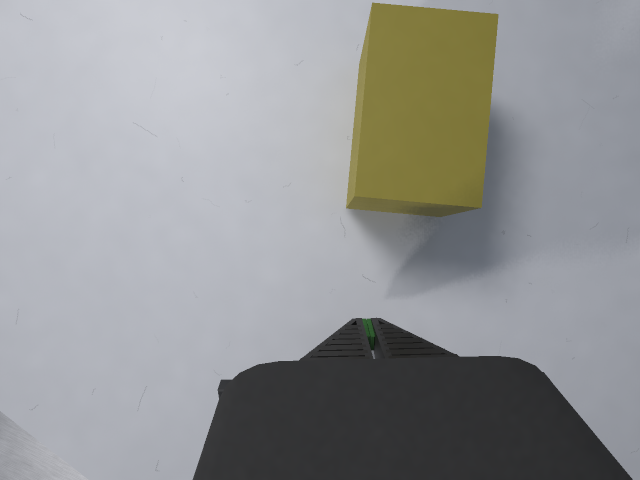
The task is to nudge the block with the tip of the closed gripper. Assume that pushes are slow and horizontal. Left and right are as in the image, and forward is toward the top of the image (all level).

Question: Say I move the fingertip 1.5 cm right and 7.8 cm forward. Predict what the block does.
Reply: It slides along with almost no turn.

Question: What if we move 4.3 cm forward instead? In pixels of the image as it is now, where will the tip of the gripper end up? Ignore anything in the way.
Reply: [365, 239]

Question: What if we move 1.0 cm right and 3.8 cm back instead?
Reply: [387, 402]

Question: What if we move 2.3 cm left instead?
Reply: [319, 325]
